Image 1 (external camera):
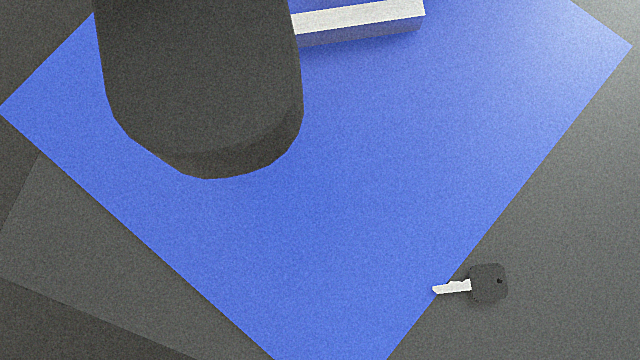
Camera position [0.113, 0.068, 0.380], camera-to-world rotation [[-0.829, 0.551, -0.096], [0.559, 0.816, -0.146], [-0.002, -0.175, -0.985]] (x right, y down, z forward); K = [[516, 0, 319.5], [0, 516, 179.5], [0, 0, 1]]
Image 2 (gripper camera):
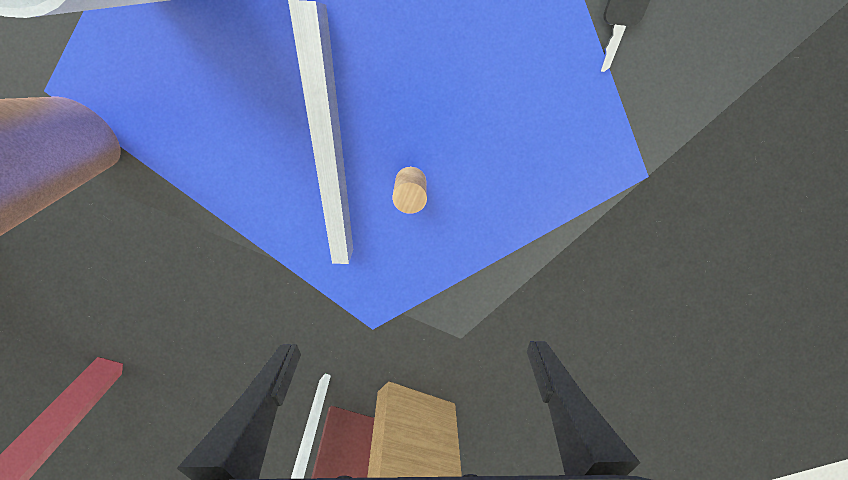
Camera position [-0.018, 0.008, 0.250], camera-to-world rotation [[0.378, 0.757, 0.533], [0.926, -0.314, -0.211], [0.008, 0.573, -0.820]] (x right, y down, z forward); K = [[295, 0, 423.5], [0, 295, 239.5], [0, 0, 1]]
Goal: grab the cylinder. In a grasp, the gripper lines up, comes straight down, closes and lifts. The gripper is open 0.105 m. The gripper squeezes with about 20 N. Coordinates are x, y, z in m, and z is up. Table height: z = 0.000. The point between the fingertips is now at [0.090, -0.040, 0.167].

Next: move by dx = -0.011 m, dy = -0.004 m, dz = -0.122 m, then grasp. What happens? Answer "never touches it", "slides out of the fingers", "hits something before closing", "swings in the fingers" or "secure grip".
never touches it
